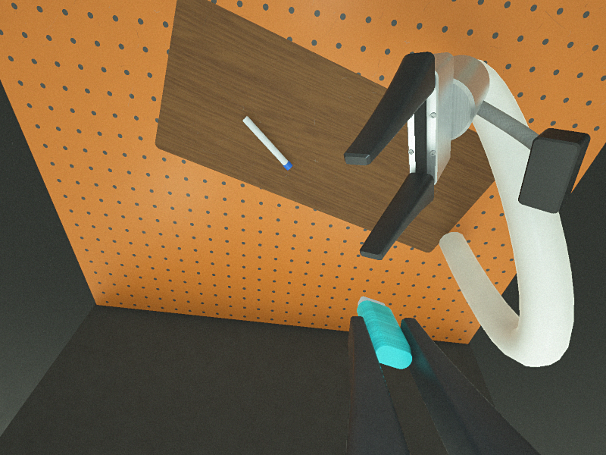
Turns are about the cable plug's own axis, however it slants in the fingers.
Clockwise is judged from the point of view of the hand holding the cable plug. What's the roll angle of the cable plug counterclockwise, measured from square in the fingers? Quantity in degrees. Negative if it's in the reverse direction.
-18
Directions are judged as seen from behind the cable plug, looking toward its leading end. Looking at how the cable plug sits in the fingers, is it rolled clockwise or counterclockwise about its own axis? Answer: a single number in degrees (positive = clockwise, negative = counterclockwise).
18
